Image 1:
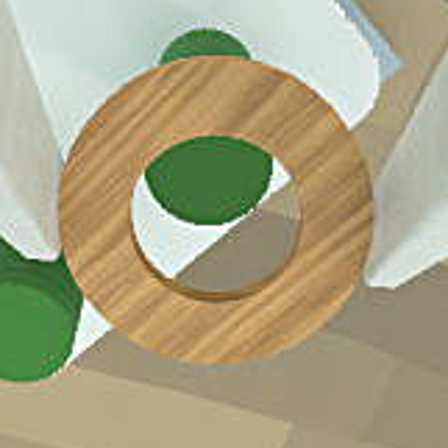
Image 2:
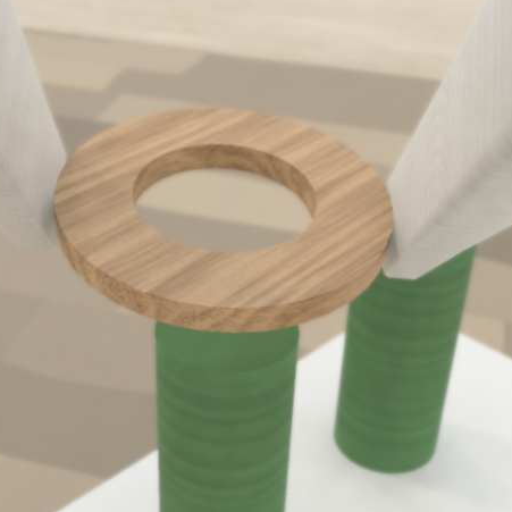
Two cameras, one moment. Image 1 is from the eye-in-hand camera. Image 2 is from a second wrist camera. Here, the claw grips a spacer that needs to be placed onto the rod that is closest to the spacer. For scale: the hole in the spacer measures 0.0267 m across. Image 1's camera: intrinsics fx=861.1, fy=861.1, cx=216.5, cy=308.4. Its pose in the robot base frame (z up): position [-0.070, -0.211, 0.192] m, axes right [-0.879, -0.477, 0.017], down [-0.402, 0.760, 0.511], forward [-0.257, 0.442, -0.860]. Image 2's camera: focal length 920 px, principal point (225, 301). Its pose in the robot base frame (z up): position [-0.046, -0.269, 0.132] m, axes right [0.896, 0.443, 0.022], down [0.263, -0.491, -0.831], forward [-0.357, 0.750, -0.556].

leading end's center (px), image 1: (215, 214)
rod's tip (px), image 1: (208, 167)
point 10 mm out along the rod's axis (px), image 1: (208, 189)
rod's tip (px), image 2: (227, 328)
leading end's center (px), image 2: (223, 219)
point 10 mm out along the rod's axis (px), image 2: (228, 274)
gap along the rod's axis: 19 mm
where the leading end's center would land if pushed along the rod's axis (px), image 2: (220, 327)
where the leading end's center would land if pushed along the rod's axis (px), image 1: (214, 168)

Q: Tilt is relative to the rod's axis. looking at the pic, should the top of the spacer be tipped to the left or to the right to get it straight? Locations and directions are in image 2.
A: left

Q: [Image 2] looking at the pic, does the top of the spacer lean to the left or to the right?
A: right

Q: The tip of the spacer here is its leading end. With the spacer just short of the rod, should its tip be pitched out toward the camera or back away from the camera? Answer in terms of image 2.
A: Out toward the camera

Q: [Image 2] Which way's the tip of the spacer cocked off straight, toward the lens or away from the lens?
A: Away

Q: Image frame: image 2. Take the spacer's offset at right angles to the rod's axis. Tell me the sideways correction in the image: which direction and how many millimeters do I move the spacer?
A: Right, 1 mm

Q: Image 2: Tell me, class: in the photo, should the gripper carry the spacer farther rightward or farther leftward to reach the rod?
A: It should carry it farther rightward.

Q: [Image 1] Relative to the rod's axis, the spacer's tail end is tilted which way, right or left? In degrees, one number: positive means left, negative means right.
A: 2

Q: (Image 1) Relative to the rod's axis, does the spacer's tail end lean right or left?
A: left
